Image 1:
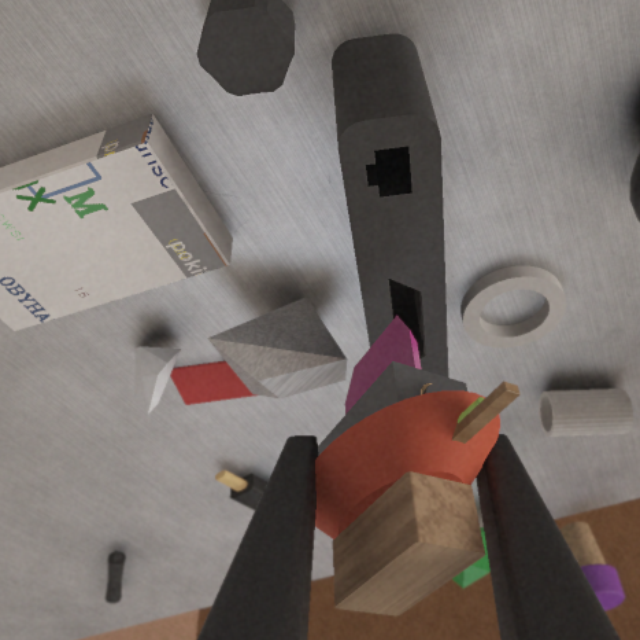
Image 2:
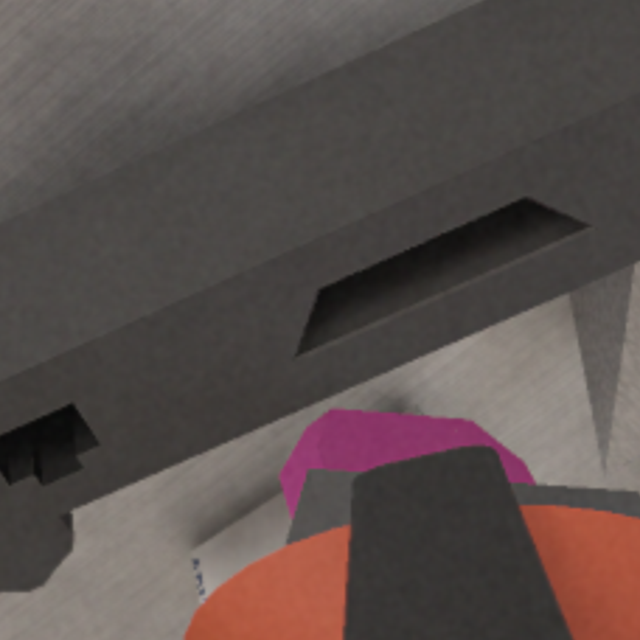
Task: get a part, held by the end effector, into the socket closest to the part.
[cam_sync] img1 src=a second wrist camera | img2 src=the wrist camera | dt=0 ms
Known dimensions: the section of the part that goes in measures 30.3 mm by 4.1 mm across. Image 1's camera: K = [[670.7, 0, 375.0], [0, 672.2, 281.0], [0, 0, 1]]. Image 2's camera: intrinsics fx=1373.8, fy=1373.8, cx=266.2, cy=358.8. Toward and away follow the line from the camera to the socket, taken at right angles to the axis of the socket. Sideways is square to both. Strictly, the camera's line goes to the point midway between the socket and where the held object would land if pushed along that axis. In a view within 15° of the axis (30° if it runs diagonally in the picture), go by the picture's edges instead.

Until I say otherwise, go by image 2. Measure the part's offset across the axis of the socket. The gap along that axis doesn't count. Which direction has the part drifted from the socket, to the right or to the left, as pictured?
It has drifted to the left.

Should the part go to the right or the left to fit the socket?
It should go to the right.

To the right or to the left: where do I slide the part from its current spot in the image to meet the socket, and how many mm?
To the right, 10.8 mm

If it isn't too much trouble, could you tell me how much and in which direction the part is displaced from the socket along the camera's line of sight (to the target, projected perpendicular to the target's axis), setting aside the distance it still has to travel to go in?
7.7 mm away from the camera

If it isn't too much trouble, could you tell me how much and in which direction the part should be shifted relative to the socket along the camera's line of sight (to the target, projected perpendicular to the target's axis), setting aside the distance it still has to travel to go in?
7.7 mm toward the camera

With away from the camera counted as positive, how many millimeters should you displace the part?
-7.7 mm

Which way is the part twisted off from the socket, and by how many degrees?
Clockwise, 35°

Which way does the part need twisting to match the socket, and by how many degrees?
Counterclockwise, 35°
